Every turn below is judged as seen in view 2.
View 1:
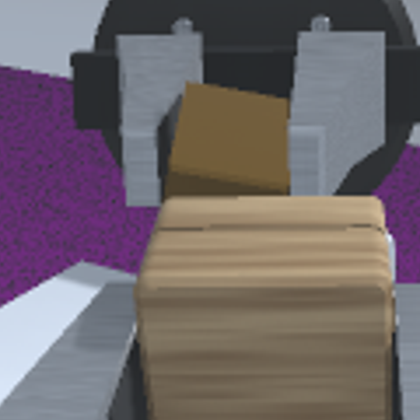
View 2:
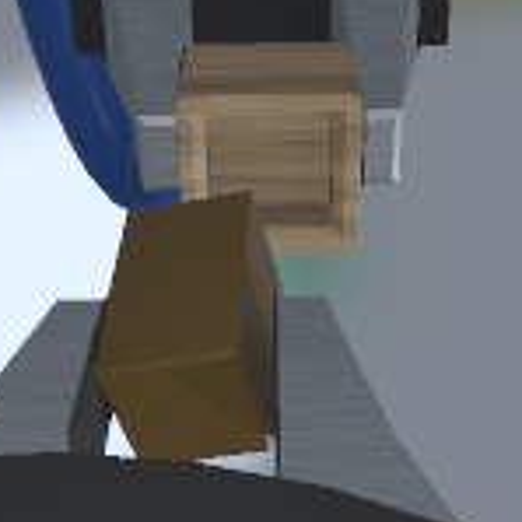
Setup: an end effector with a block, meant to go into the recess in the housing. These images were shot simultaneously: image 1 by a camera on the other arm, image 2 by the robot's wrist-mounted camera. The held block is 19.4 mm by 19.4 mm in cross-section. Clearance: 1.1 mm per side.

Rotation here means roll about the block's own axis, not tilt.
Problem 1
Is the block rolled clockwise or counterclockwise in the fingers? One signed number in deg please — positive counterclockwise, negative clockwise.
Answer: 13
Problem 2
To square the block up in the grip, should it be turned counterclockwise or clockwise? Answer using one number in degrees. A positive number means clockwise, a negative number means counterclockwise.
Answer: 13
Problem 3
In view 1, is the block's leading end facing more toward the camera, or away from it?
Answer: Toward
